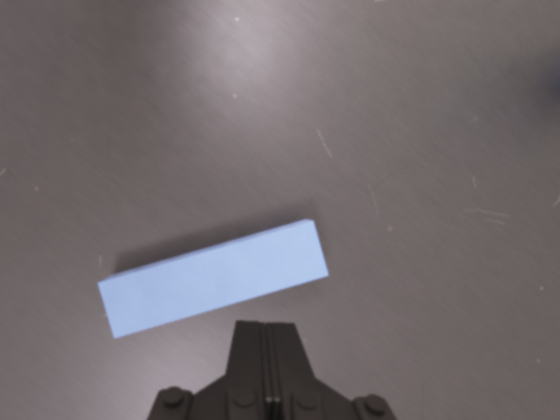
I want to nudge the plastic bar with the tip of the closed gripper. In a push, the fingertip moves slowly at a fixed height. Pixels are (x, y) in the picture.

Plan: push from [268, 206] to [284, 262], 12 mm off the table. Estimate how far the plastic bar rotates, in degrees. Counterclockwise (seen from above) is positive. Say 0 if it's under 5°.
-25

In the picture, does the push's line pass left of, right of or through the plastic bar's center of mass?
Right of it

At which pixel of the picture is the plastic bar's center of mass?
[216, 275]
